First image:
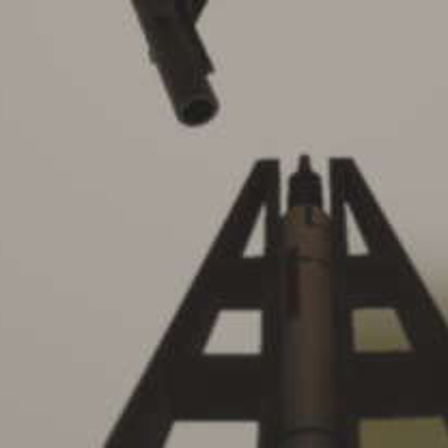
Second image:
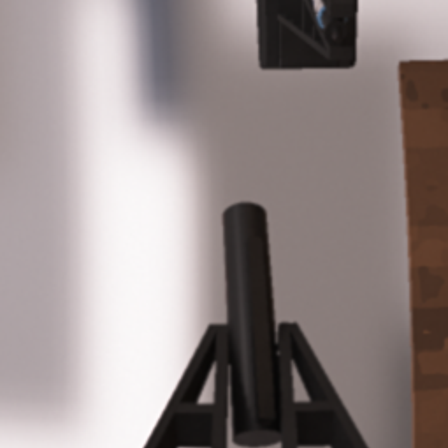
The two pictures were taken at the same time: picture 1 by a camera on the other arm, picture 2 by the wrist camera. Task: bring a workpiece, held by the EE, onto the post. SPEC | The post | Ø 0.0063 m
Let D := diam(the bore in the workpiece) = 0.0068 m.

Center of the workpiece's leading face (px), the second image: (244, 214)
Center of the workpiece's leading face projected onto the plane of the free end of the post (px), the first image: (183, 253)
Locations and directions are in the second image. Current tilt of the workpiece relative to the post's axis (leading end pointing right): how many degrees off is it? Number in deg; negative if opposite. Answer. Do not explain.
0
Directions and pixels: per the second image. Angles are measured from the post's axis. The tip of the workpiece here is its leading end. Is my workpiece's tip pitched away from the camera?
No.
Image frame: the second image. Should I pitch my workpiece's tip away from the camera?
Yes.
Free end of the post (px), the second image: (338, 39)
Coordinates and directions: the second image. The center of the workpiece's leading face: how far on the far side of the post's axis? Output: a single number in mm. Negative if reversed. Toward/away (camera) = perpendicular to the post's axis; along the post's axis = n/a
20.0
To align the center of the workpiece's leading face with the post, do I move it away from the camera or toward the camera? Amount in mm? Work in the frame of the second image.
Toward, 20.0 mm
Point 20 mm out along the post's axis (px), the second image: (347, 75)
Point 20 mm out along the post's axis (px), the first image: (303, 83)
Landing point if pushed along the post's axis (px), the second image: (243, 122)
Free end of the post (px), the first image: (304, 157)
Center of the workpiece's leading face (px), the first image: (198, 110)
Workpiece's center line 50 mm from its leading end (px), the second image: (257, 430)
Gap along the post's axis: 41.3 mm
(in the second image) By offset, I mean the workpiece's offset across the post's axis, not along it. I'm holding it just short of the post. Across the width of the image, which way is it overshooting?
To the left.
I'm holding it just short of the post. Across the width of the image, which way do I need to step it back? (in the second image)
To the right.
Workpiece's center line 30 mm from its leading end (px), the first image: (163, 30)
